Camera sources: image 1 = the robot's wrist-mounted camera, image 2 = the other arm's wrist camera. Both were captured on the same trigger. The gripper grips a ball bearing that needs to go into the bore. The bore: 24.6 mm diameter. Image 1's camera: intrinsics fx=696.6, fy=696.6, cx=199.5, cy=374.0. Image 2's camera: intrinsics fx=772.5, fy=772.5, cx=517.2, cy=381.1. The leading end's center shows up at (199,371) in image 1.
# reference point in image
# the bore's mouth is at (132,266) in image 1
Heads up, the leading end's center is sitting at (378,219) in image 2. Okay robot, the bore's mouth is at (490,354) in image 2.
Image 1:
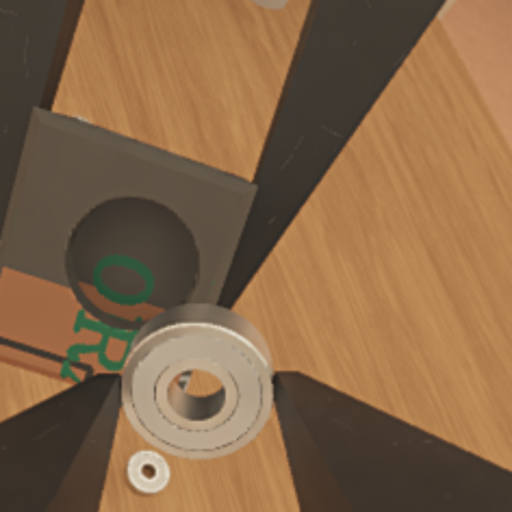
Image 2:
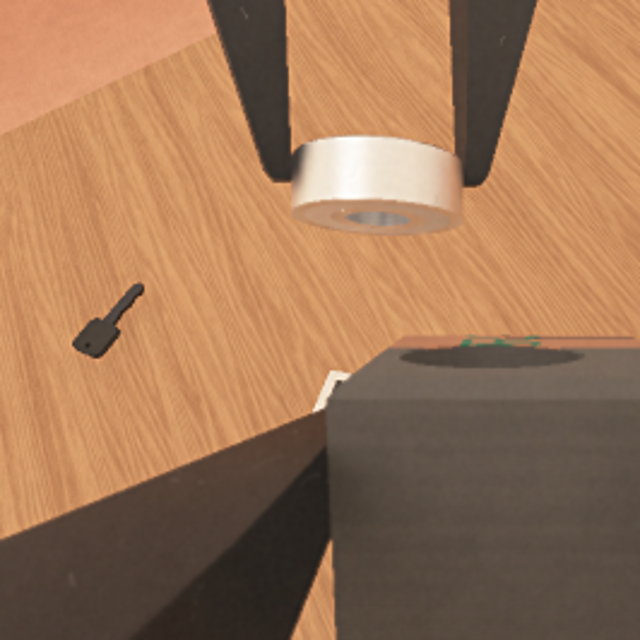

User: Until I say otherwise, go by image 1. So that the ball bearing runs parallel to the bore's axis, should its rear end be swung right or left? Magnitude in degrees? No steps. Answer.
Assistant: 4° right
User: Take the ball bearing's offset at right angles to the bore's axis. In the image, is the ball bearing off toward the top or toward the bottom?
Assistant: Bottom
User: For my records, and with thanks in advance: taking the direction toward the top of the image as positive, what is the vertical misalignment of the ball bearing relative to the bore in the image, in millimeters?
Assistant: -14.6 mm
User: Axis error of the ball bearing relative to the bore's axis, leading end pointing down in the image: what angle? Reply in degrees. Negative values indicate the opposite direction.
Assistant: -9
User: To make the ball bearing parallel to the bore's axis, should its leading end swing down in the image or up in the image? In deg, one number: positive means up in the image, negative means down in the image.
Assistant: -9
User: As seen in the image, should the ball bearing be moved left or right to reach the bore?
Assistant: Left
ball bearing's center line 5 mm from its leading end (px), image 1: (197,385)
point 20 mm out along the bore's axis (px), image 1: (121,286)
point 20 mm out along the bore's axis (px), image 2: (489,202)
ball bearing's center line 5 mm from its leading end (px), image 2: (379,184)
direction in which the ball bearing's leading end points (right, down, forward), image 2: [-0.01, 1.00, -0.01]
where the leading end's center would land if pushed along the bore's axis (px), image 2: (382,345)
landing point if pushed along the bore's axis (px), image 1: (198,342)
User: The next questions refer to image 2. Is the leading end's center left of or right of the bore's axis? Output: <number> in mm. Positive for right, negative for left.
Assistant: -15.2
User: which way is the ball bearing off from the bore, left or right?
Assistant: left
